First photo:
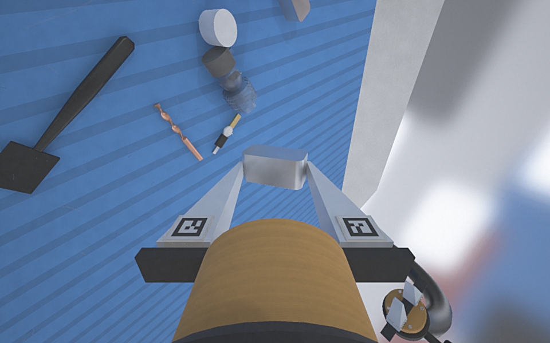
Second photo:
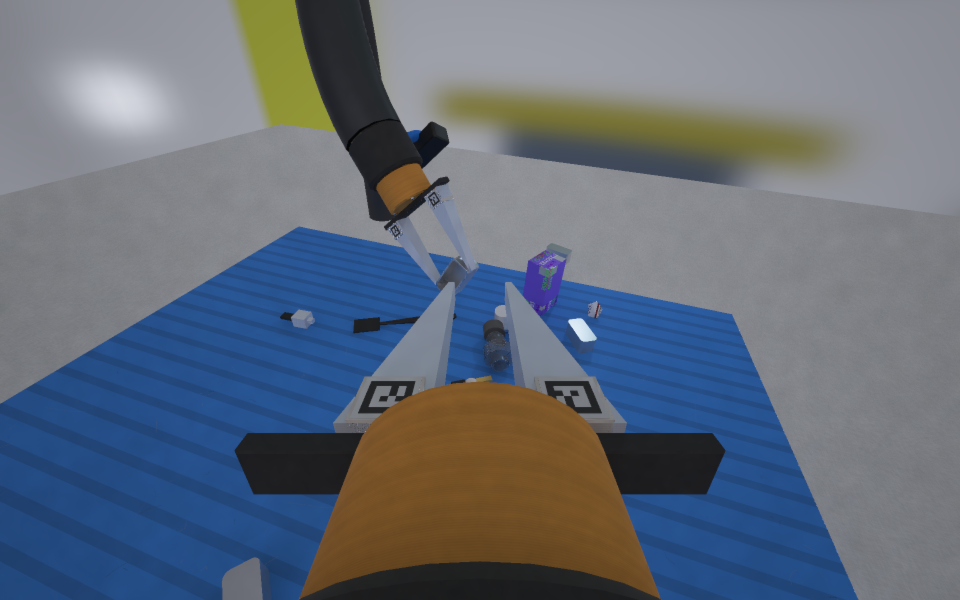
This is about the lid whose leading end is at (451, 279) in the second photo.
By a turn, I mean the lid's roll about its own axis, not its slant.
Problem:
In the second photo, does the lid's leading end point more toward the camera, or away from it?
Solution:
Toward

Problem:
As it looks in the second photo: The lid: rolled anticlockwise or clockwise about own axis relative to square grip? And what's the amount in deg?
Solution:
Anticlockwise, 19°

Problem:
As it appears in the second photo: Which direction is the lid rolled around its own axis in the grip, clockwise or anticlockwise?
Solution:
Anticlockwise

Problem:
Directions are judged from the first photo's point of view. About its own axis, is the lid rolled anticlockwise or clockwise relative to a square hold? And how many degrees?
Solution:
Clockwise, 19°
